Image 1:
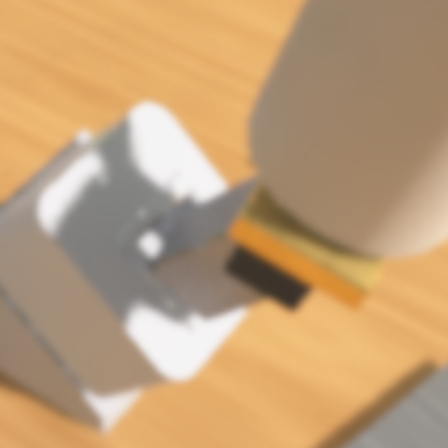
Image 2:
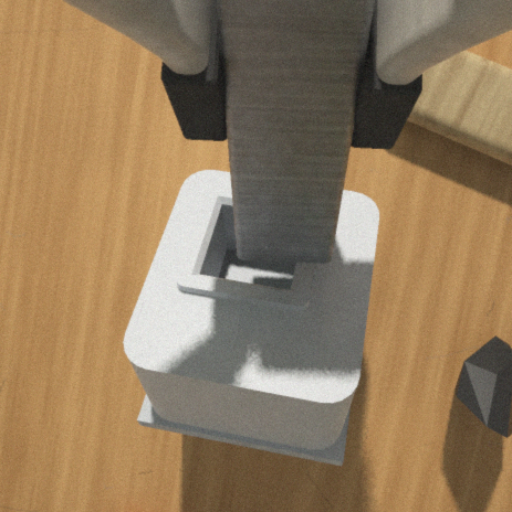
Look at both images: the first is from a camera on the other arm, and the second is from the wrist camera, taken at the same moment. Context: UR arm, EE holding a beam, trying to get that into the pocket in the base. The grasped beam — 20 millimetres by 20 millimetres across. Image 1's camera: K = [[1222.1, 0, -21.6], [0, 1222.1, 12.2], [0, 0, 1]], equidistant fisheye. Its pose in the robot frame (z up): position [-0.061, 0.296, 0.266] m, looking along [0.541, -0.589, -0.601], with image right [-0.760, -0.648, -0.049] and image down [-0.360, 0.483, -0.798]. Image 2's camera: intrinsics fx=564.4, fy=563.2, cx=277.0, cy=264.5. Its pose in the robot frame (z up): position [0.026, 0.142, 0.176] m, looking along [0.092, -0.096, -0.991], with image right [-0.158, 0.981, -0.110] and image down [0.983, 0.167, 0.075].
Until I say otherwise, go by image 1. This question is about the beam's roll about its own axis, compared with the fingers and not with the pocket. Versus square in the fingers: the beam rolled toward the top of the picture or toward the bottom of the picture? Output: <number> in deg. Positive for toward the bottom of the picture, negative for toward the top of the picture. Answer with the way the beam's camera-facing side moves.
+0.3

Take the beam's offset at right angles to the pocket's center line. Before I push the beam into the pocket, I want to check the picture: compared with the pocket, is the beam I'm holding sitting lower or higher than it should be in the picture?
lower

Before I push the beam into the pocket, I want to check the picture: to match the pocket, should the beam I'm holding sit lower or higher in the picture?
higher

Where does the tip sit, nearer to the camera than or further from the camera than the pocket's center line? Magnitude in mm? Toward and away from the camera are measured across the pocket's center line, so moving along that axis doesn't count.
nearer, 6 mm

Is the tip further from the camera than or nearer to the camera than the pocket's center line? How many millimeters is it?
nearer, 6 mm

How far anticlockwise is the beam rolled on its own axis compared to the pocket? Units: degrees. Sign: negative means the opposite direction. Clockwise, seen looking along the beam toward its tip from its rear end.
+8.7

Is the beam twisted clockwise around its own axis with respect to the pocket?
no
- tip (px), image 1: (196, 265)
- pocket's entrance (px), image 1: (193, 248)
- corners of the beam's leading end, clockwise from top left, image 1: (186, 206), (244, 262), (207, 324), (146, 267)
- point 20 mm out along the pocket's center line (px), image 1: (244, 225)
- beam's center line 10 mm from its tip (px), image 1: (222, 254)
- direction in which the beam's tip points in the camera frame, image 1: [-0.43, 0.40, 0.81]
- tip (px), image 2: (285, 223)
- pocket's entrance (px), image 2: (254, 241)
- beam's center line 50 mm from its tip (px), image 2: (294, 12)
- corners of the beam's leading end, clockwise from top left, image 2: (243, 187), (330, 190), (332, 263), (236, 259)
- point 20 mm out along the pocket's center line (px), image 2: (252, 182)
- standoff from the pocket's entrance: 6 mm
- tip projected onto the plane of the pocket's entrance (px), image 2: (285, 239)
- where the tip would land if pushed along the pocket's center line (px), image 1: (182, 271)

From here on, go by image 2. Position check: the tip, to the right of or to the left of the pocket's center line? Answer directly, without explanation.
right

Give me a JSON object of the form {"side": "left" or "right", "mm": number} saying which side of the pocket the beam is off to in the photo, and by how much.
{"side": "right", "mm": 7}
